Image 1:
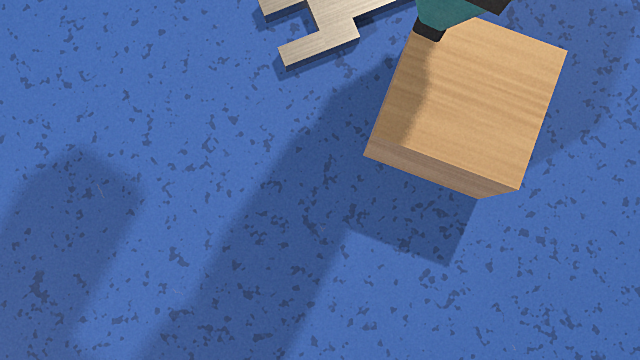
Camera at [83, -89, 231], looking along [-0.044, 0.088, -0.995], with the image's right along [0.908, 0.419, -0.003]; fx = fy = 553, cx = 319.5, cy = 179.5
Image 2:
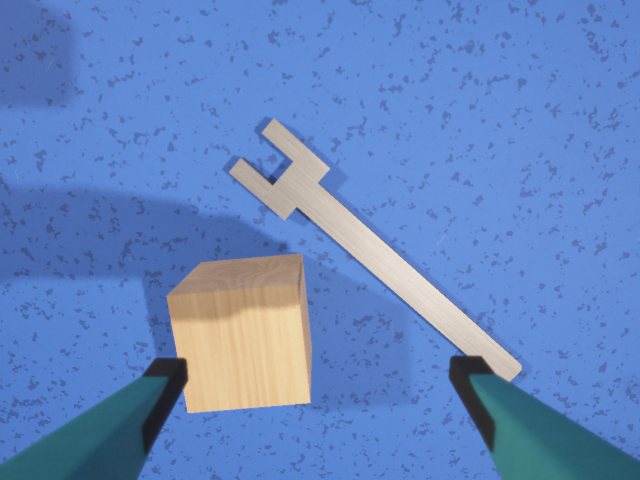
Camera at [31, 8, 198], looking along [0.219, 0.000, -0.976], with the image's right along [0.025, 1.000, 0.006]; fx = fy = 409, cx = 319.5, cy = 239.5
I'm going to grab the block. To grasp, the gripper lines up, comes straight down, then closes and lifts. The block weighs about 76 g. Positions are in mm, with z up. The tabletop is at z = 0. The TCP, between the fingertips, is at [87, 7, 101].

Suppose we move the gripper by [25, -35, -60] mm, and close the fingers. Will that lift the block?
Yes.

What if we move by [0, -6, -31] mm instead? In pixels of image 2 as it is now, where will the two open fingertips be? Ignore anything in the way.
[198, 320] and [400, 319]

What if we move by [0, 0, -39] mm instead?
[222, 311] and [414, 309]

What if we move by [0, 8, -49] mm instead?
[249, 300] and [429, 299]

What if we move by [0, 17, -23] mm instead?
[263, 329] and [479, 328]

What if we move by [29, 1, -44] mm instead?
[233, 378] and [411, 376]

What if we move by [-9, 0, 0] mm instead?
[185, 338] and [450, 337]

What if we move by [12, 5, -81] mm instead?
[255, 300] and [402, 299]

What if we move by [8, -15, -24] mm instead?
[166, 354] and [376, 353]
